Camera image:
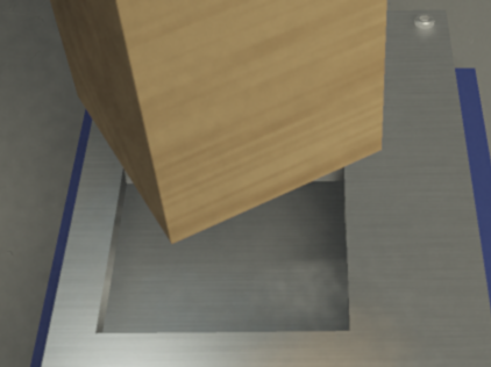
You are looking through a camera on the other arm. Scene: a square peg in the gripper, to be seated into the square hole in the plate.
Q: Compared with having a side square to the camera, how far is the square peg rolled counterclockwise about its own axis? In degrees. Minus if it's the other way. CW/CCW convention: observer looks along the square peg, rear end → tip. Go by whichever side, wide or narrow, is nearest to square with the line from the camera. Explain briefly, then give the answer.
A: Across its tip, its midline runs from (122, 165) to (323, 80)
Square to the camera, that would run from (112, 136) to (337, 107)
So it's rolled about 21° counterclockwise
Final answer: 21

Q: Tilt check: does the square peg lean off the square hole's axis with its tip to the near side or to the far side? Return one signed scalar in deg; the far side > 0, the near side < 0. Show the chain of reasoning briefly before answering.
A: If it were straight, the square peg would be seen about 52° from end-on
It's seen about 45° from end-on
Its rear end leans 52 - 45 = 7° to the near side, so its tip points to the far side
Final answer: 7

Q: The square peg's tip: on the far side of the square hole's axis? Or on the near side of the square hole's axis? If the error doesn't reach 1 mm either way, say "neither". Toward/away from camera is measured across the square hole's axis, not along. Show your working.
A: Tip at (225, 122), square hole at (228, 242)
Gap along the axis ≈ 23.8 mm
Pushed straight in, it lands at (234, 219)
Its miss has a component of 22.0 px to the far side
Scale that way ≈ 3.59 px/mm
Offset = 22.0 / 3.59 = 6.1 mm
Final answer: Far side

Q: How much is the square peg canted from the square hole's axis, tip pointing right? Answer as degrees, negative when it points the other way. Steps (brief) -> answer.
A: Tip at (225, 122)
20 mm back along its center line: (213, 33)
If it were straight, that would be at (216, 23)
The difference has a component of 4.0 px left
At about 6.15 px/mm, that's 4.0 / 6.15 = 0.7 mm
Its rear end leans asin(0.7 / 20) = 2° that way, so its tip points right
Final answer: 2

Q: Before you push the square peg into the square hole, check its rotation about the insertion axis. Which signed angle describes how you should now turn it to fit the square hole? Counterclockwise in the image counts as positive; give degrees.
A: -29°

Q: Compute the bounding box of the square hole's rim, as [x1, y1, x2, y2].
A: [95, 163, 349, 333]

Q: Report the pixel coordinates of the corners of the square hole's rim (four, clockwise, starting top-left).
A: (123, 166), (344, 163), (349, 331), (95, 333)

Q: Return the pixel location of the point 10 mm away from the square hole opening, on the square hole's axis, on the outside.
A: (224, 203)

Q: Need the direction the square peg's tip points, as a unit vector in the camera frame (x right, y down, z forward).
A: [0.05, 0.54, 0.84]

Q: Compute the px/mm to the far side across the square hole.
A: 3.7
